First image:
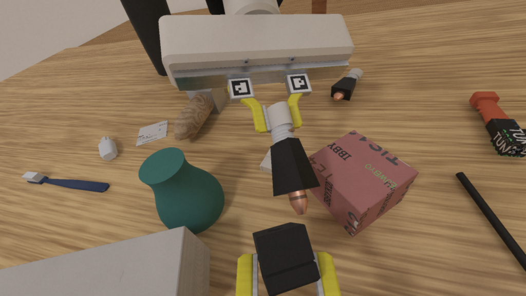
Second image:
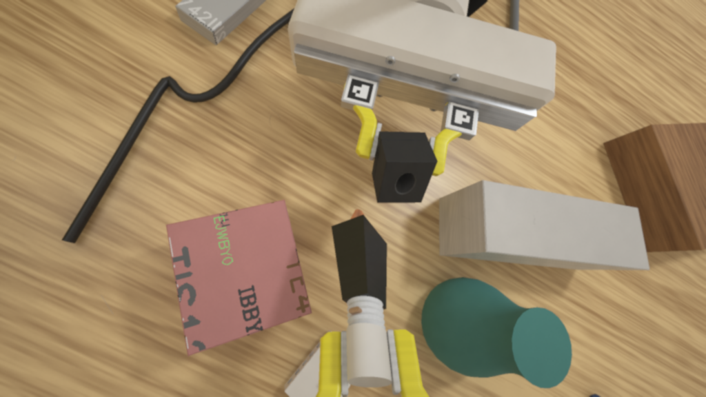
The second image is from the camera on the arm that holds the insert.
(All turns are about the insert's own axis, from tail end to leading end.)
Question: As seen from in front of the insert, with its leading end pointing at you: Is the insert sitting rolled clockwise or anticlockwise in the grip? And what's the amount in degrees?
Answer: Clockwise, 29°

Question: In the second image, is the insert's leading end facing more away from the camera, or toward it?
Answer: Away

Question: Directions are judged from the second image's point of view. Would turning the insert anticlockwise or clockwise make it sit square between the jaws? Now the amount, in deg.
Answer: Clockwise, 29°

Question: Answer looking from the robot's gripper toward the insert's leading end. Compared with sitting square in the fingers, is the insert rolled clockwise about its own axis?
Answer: No

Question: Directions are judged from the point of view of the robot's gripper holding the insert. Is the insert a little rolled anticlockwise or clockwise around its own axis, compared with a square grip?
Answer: Anticlockwise
